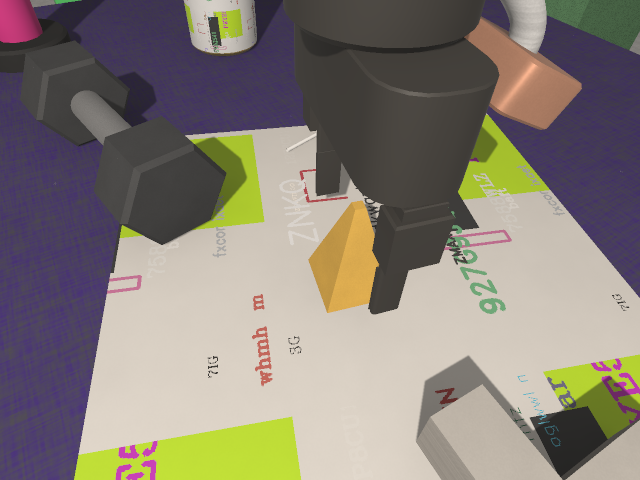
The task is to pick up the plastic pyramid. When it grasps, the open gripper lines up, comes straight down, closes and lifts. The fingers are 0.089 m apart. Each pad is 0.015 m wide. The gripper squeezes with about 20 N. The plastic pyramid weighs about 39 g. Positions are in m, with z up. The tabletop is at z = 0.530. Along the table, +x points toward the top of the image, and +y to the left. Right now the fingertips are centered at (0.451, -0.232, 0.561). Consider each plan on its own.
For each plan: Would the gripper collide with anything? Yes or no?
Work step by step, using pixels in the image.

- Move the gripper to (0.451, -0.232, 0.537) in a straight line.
Path of the gripper's tip: (351, 243) to (348, 268)
Height above the table: 0.031 m to 0.007 m
Nothing is in the way.
Answer: No

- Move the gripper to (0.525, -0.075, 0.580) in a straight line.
Path of the gripper's tip: (351, 243) to (110, 136)
Height above the table: 0.031 m to 0.050 m
After 0.095 m, a finger hits the dumbbell at (192, 142).
Answer: Yes

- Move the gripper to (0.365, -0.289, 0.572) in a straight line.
Path of the gripper's tip: (351, 243) to (495, 377)
Height above the table: 0.031 m to 0.042 m
After 0.037 m, a finger hits the plastic pyramid at (351, 226).
Answer: Yes
